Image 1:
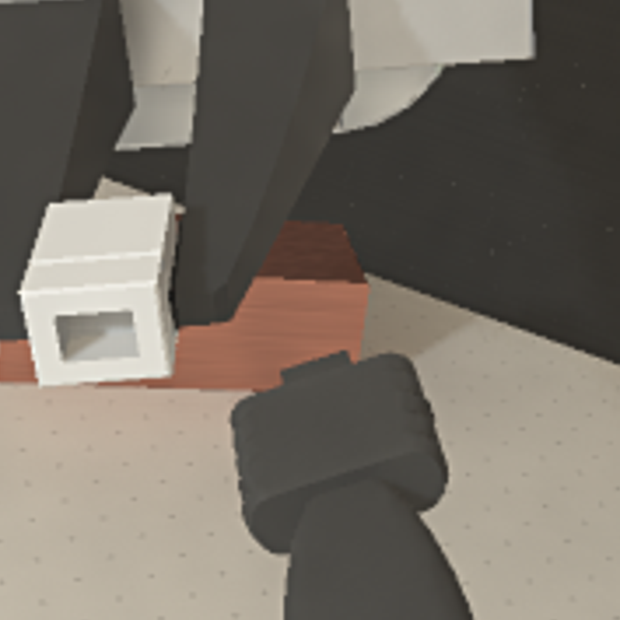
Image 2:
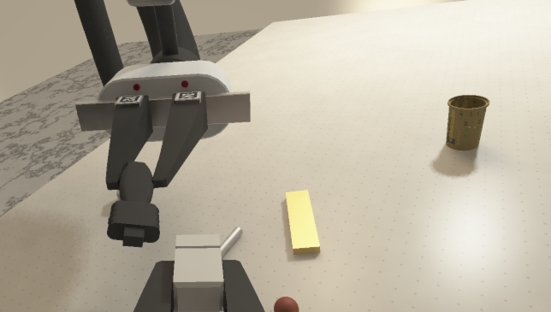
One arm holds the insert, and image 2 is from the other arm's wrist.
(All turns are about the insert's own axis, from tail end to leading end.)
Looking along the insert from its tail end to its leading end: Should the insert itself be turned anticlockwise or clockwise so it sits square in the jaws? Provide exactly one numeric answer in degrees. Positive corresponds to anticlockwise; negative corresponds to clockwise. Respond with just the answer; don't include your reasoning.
-15
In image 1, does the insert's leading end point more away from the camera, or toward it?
Away
